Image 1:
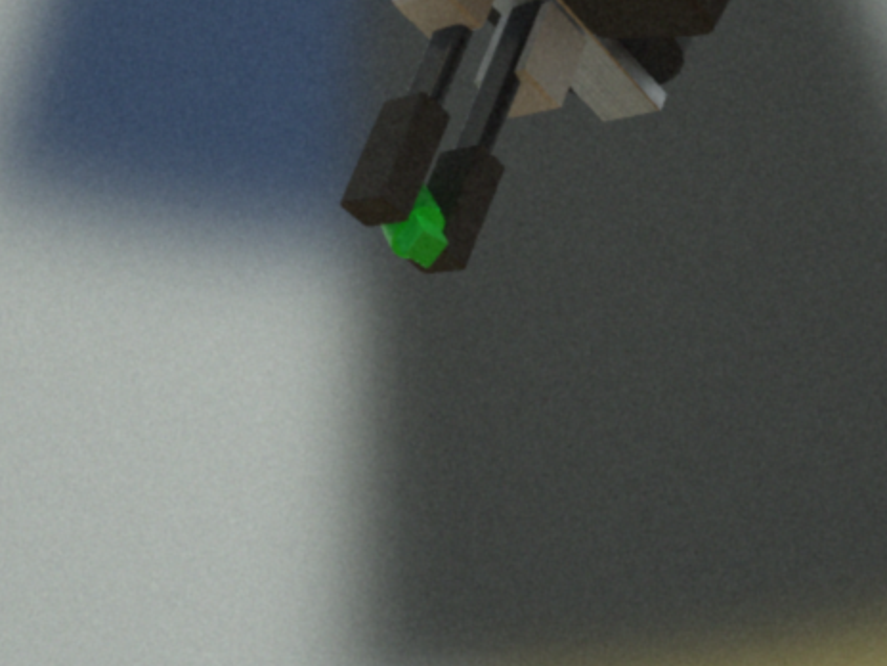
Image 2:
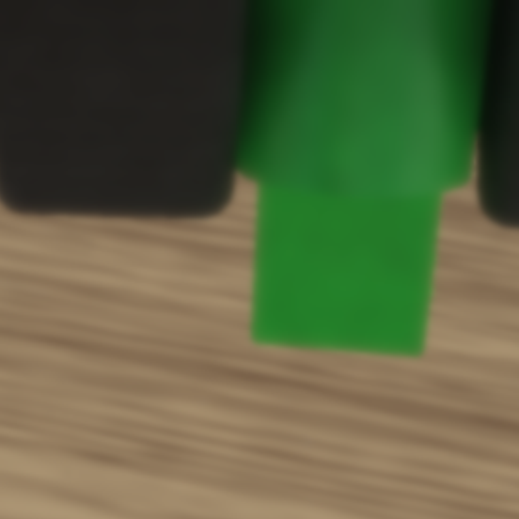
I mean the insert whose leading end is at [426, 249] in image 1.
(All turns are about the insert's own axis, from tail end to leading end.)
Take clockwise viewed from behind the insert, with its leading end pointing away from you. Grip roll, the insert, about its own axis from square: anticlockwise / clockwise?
clockwise
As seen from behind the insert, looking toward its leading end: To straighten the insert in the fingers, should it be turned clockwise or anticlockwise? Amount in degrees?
9° anticlockwise
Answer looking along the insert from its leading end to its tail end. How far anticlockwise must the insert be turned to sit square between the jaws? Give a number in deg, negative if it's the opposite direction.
-9
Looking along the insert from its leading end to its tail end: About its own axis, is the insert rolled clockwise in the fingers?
no
